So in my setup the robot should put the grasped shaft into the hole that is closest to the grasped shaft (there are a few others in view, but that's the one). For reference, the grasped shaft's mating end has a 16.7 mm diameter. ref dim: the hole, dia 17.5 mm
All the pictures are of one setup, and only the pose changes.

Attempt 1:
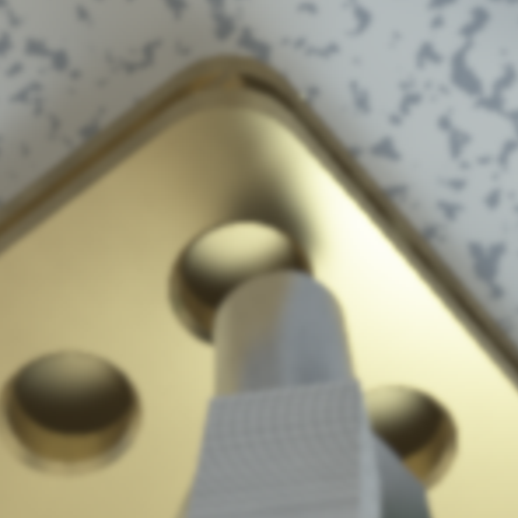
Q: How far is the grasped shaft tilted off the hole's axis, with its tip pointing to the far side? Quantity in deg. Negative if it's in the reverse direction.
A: -1

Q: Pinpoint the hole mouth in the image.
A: (242, 286)

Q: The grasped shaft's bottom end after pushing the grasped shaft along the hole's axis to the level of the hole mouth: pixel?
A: (278, 278)

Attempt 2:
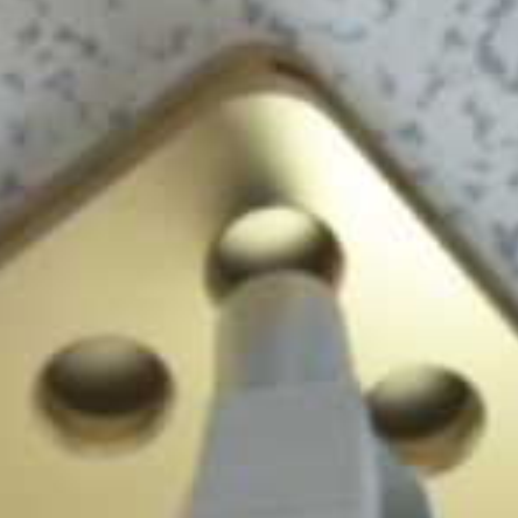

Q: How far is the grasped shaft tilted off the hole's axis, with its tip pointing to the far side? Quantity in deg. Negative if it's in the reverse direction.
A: 0

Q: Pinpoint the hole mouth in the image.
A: (275, 270)

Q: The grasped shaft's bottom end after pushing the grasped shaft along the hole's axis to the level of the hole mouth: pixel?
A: (275, 270)

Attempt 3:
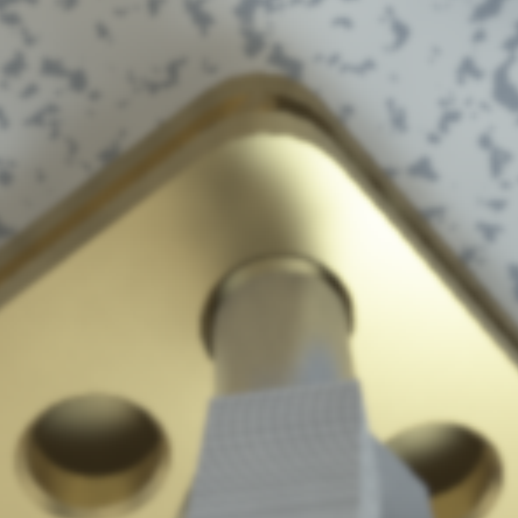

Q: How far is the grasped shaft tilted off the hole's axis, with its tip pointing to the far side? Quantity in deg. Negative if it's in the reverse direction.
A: 0

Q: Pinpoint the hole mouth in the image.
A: (278, 322)

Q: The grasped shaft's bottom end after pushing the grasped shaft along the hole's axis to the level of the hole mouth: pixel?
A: (280, 321)

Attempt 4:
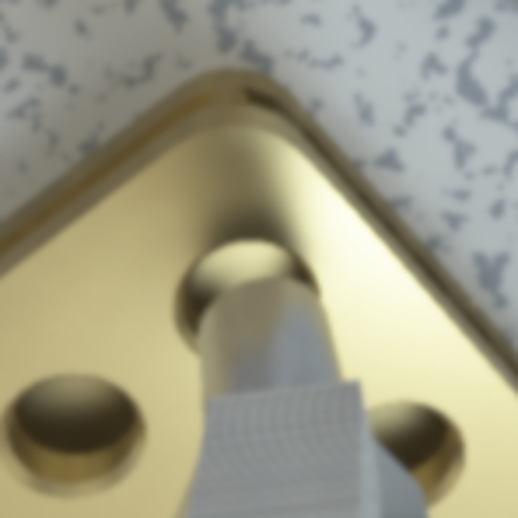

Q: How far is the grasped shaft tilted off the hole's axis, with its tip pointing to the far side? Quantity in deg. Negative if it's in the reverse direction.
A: +1

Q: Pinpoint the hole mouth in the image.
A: (248, 305)

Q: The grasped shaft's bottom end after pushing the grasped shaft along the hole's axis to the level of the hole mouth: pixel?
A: (262, 294)

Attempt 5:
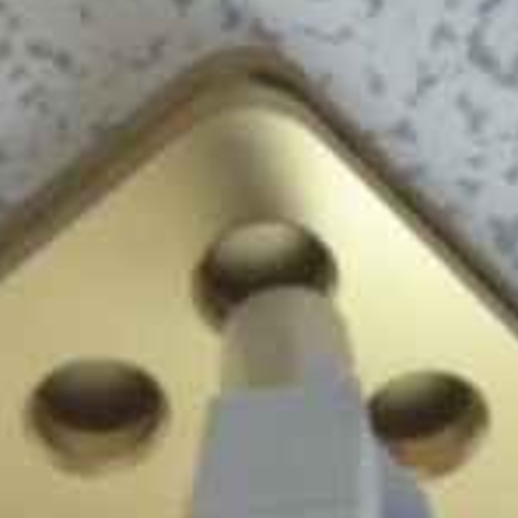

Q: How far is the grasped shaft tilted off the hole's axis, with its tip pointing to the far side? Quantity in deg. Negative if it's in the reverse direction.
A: +6

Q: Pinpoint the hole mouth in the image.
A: (266, 285)

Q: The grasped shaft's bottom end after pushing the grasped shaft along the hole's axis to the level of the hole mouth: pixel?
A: (281, 302)

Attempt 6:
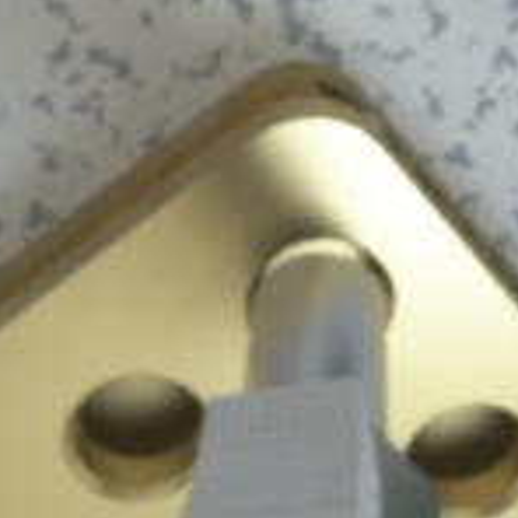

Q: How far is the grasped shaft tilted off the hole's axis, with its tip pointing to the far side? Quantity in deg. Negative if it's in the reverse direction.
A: -3

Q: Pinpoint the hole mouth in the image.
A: (321, 305)

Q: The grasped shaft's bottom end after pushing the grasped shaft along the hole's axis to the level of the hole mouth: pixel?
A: (319, 288)

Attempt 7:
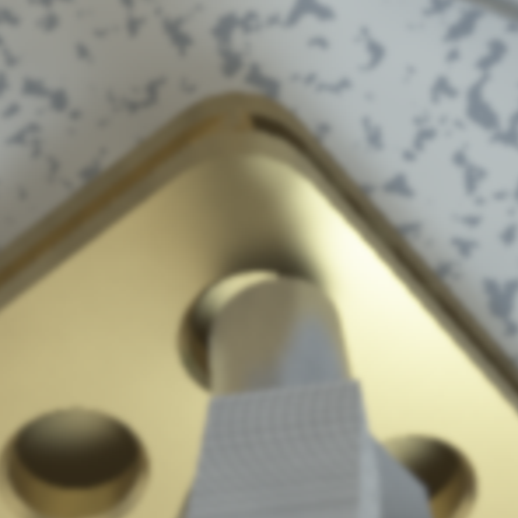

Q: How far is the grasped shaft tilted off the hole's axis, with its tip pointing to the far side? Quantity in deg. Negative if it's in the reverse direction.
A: +1

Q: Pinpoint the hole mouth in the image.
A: (254, 338)

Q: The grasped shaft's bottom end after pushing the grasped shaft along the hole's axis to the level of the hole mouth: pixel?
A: (275, 317)
